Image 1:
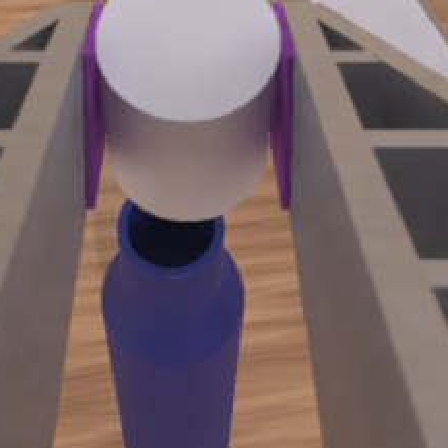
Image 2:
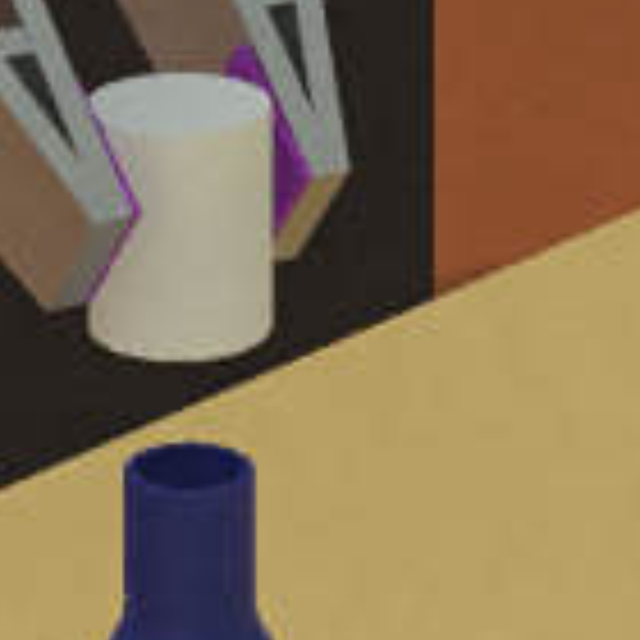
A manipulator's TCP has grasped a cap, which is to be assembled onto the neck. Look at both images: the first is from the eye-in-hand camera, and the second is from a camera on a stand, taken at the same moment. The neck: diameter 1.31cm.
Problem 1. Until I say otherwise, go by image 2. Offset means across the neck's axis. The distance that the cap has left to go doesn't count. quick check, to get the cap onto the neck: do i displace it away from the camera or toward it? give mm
away from the camera, 3.1 mm
